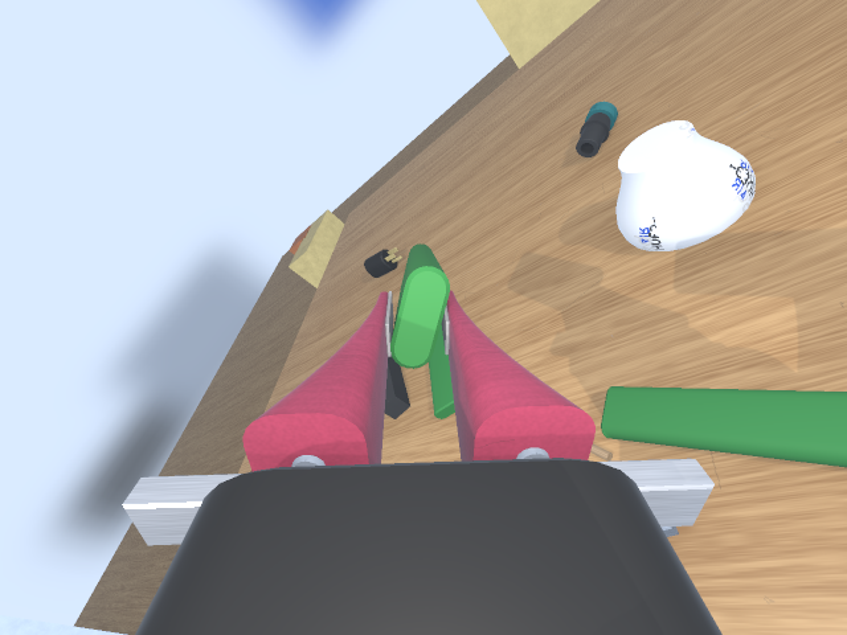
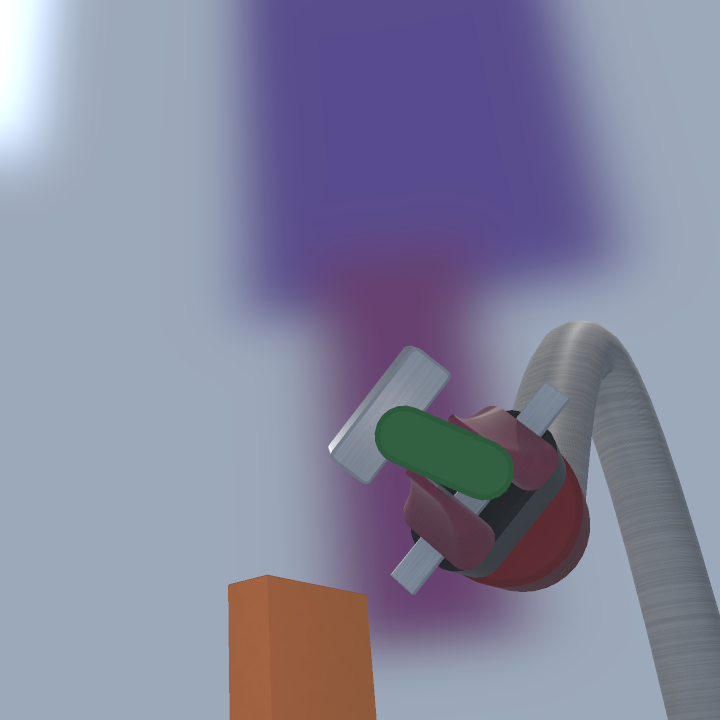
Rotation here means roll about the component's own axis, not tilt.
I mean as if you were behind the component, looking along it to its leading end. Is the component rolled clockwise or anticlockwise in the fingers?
clockwise
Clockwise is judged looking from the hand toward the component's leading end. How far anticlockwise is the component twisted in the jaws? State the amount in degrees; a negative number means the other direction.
-16
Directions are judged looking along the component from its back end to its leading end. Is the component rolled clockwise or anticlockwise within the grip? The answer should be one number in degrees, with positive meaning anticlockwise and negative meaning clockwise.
-16
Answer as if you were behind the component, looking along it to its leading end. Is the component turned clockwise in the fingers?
yes
